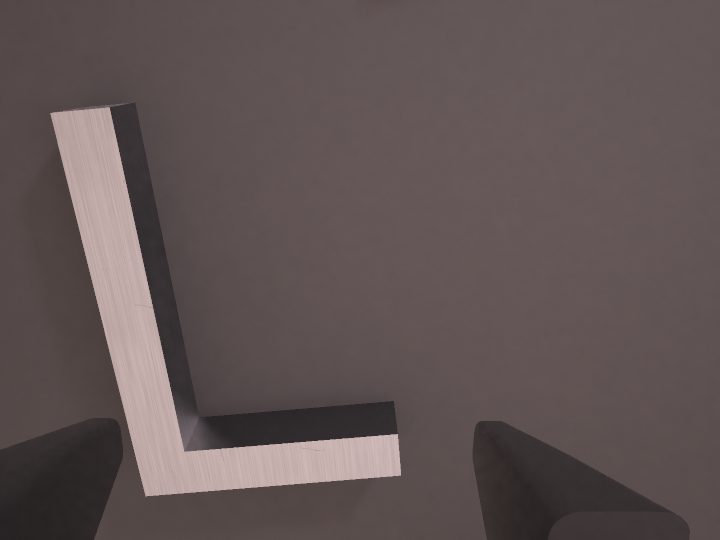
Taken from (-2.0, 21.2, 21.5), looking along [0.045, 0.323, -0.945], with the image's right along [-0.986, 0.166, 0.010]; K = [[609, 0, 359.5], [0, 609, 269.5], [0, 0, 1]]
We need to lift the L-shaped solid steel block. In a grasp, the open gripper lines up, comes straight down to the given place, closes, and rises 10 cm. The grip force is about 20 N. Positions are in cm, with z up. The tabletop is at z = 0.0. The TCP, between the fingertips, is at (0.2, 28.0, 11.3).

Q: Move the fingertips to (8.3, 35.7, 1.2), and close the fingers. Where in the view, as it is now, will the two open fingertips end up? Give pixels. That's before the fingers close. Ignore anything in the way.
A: (74, 483) and (247, 484)

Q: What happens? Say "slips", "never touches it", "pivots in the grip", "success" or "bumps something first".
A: bumps something first

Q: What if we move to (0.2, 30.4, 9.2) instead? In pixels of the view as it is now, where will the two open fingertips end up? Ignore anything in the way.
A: (182, 474) and (468, 476)

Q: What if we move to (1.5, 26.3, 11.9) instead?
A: (12, 389) and (399, 393)

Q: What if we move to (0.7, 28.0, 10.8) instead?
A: (108, 427) and (446, 430)
